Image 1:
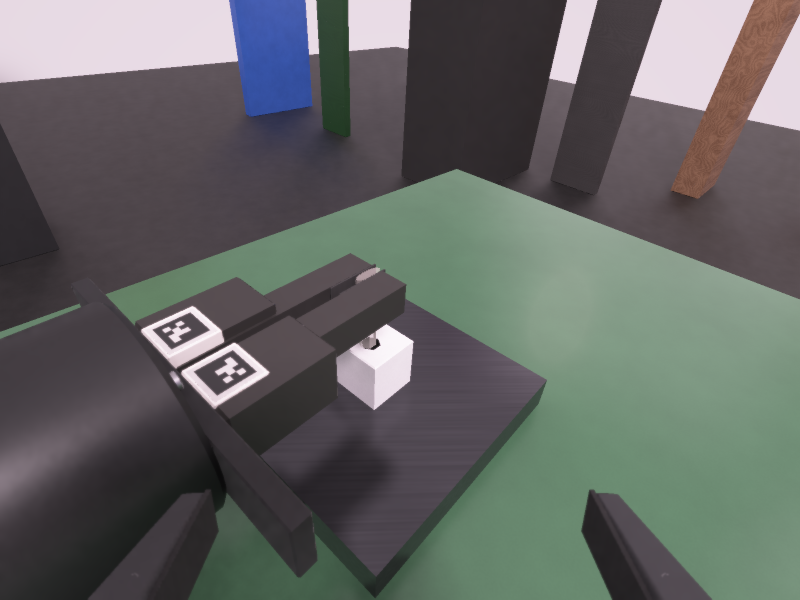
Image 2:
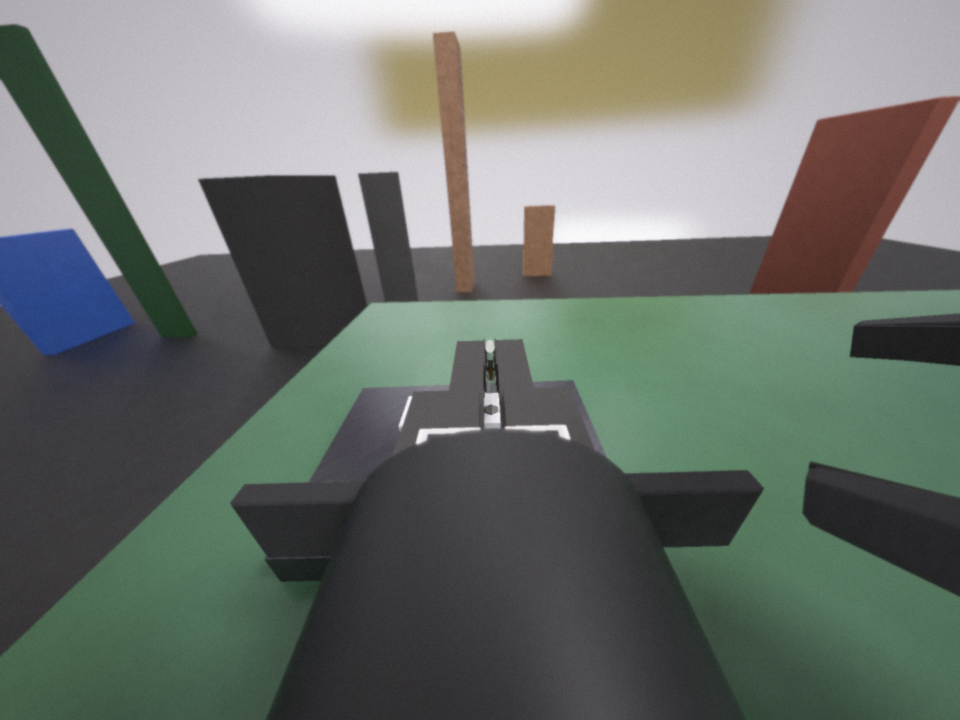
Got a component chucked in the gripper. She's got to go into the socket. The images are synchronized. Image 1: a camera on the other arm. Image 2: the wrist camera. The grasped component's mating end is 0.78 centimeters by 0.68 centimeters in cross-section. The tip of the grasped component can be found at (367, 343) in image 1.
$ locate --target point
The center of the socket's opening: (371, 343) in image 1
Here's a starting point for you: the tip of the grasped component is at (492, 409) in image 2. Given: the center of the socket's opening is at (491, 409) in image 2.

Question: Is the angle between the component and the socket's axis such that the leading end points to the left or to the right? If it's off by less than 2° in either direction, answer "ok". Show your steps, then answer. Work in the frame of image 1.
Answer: Leading end at (367, 343)
30 mm back along its center line: (367, 287)
If it were straight, that would be at (367, 287)
The difference has a component of 0.3 px to the right
At about 2.53 px/mm, that's 0.3 / 2.53 = 0.1 mm
Its top leans asin(0.1 / 30) = 0° that way
Answer: ok
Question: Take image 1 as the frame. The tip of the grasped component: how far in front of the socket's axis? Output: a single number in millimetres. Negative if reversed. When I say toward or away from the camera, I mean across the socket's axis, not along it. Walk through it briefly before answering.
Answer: Image 1: leading end at (367, 343), socket at (371, 343)
Image 2: leading end at (492, 409), socket at (491, 409)
Let g be the gap along the axis, d the offset away from image 1's camera, and s the offset to the right in image 1
s ≈ -1.7 mm
In image 1 it looks 0.1 mm out along the axis: 0.73 g + 0.68 d = 0.1
In image 2 it looks 0.5 mm across the axis (right is positive): -0.69 d + 0.72 s = 0.5
Solving: g = 2.5 mm, d = -2.5 mm
Answer: 2.5
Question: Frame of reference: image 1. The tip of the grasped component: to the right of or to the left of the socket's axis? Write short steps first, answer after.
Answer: Leading end at (367, 343), socket at (371, 343)
Gap along the axis ≈ 2.5 mm
Pushed straight in, it lands at (367, 347)
Its miss has a component of 3.9 px to the left
Scale that way ≈ 2.27 px/mm
Offset = 3.9 / 2.27 = 1.7 mm
Answer: Left
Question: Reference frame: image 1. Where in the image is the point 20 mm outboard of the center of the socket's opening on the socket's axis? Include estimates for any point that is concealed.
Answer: (371, 308)
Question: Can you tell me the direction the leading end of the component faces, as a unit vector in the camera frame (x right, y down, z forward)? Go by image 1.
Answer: [-0.05, 0.79, 0.61]
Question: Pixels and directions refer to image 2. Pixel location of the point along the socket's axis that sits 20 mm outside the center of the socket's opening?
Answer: (489, 377)
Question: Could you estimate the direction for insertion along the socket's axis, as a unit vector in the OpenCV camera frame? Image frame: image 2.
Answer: [0.04, 0.86, 0.51]
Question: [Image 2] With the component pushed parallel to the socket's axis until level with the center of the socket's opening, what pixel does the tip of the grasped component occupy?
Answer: (492, 413)
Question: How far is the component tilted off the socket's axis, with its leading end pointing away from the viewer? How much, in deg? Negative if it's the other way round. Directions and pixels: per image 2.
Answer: 0
